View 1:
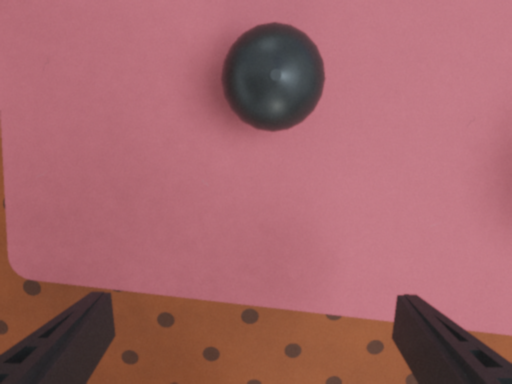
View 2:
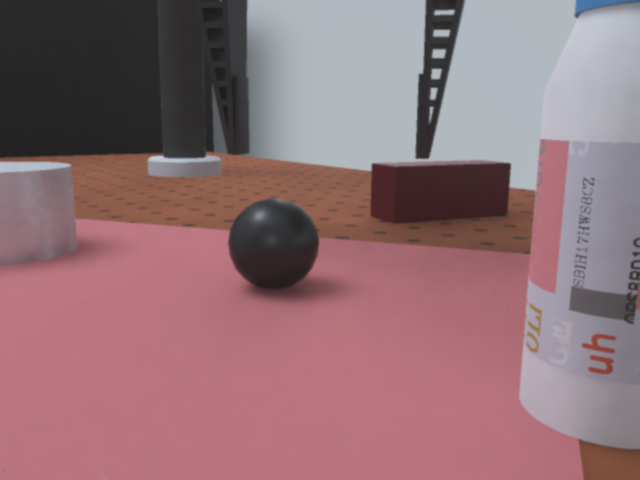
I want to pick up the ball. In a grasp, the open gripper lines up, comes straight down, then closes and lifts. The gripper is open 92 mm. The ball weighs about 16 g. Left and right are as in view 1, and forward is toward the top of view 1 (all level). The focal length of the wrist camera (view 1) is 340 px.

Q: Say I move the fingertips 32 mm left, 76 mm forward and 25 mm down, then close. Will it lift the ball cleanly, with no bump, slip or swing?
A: No.

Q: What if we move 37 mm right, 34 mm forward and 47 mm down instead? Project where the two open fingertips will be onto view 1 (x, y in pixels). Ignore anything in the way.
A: [234, 182] and [444, 184]

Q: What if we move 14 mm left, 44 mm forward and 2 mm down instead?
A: [54, 181] and [358, 184]
